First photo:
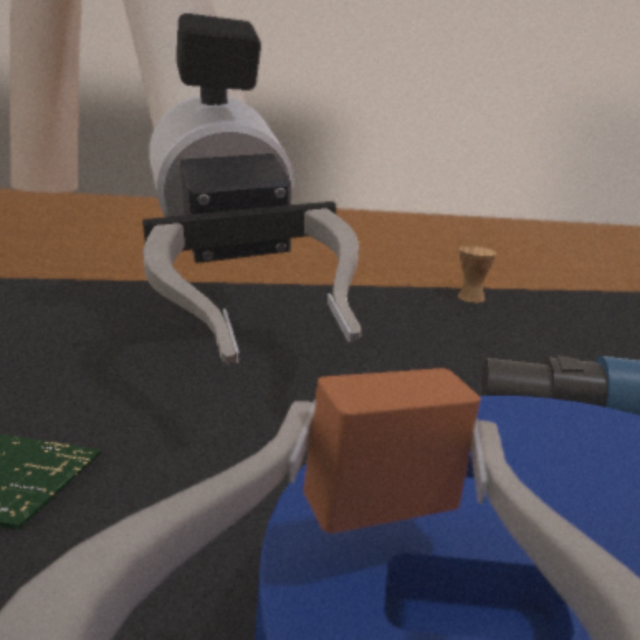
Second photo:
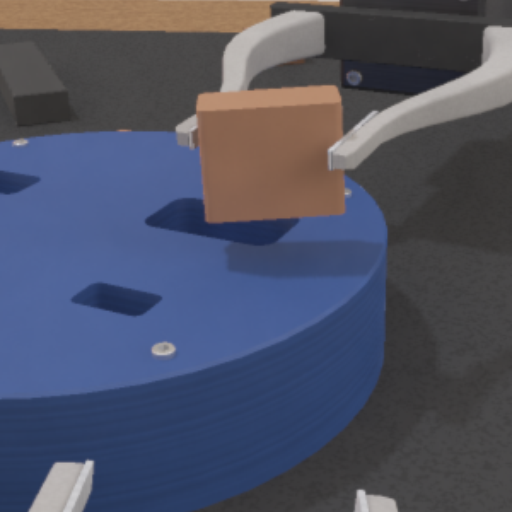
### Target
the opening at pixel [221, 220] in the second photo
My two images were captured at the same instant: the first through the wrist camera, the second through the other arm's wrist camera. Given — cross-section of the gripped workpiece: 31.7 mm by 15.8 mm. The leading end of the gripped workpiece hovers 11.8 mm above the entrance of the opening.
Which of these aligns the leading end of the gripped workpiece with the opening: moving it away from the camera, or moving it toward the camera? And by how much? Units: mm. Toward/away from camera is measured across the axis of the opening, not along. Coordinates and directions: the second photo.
20.8 mm away
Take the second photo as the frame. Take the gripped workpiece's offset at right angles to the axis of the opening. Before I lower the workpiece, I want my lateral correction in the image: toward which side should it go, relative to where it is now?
The left.
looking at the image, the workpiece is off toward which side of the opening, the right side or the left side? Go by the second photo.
the right side
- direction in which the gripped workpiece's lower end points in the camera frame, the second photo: [0.06, 0.93, 0.37]
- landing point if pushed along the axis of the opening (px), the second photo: [275, 252]
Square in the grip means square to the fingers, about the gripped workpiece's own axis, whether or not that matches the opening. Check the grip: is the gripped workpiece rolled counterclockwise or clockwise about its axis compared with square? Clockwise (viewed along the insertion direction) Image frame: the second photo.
counterclockwise
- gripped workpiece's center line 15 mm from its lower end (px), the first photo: [392, 436]
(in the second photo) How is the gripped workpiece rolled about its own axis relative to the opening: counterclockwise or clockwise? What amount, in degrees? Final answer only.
27 degrees counterclockwise
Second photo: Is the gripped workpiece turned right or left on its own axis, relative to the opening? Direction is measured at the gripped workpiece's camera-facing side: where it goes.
right
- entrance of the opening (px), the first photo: [476, 595]
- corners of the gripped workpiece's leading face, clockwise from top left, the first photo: [300, 487], [429, 467], [462, 508], [324, 535]
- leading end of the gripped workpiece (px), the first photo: [382, 498]
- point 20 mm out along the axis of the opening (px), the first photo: [490, 509]
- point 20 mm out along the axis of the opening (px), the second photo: [218, 146]
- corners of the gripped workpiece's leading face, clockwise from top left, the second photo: [207, 199], [340, 190], [346, 214], [205, 223]
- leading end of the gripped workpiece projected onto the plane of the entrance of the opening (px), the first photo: [377, 545]
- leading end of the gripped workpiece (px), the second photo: [274, 206]
